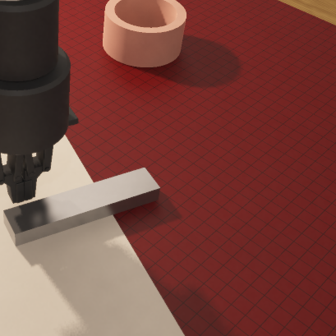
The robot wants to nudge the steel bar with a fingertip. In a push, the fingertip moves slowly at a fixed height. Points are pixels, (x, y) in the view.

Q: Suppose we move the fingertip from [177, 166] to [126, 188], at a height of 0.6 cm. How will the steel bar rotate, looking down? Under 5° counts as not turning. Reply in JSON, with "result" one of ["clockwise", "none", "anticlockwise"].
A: {"result": "none"}
